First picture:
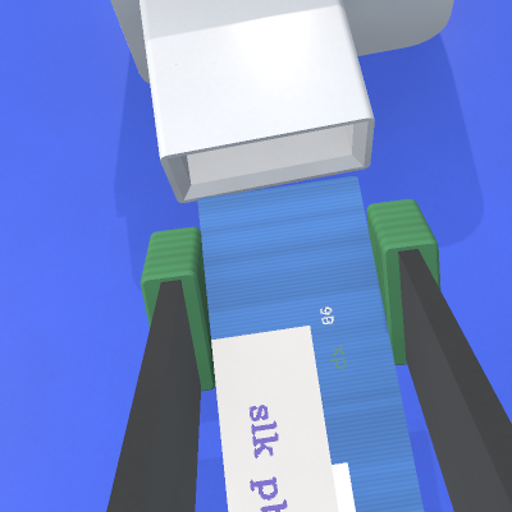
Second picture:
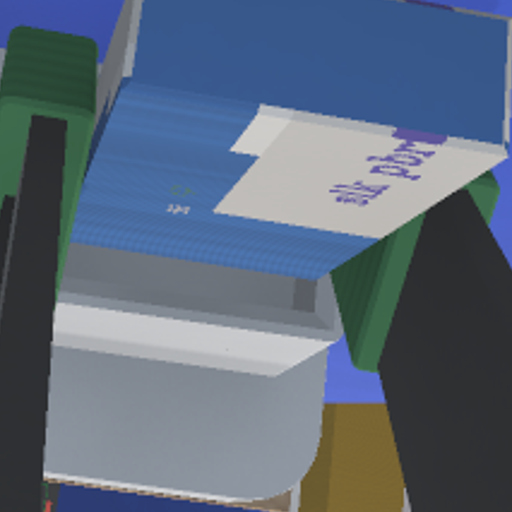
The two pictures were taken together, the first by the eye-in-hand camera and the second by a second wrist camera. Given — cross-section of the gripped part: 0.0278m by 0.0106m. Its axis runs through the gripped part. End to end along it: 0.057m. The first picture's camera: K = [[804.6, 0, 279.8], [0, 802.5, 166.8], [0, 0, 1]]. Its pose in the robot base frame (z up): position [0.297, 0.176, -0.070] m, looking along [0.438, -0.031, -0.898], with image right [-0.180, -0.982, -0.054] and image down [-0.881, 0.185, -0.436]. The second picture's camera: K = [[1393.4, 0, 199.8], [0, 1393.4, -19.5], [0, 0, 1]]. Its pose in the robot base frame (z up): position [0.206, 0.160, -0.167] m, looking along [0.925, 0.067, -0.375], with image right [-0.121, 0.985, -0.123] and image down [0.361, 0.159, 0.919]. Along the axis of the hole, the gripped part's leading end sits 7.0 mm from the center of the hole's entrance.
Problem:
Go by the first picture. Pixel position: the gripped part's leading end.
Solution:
[279, 197]
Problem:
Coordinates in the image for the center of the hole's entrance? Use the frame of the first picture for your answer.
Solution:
[271, 162]
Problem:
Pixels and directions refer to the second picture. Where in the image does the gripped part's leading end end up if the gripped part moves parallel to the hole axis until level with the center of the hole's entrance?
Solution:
[187, 226]
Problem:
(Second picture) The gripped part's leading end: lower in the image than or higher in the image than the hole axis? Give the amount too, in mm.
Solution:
0.3 mm higher
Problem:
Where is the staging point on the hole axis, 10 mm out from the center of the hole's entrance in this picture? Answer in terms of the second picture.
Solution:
[198, 210]
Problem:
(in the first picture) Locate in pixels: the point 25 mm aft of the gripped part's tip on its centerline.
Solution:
[299, 335]
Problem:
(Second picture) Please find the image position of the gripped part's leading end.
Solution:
[194, 213]
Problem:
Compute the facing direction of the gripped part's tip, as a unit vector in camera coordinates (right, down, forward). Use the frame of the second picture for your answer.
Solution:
[-0.17, 0.35, 0.92]
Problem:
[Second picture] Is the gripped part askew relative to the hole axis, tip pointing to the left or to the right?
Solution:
Left
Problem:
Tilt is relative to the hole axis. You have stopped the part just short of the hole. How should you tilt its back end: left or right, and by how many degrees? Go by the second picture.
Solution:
Left, 3°
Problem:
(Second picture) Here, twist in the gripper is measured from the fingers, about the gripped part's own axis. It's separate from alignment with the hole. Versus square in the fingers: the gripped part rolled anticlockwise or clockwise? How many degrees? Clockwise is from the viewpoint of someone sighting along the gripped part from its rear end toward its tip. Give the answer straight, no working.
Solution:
0°
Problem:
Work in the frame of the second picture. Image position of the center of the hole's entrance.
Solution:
[188, 228]
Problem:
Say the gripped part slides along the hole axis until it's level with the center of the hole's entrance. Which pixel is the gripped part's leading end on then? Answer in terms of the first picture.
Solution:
[272, 163]
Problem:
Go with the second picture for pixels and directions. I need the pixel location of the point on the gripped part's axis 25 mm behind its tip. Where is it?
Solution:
[238, 158]
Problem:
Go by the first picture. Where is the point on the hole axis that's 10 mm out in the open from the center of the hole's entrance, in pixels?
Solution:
[281, 212]
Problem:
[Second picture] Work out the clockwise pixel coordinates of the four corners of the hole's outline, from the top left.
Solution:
[61, 148], [328, 189], [317, 310], [41, 270]
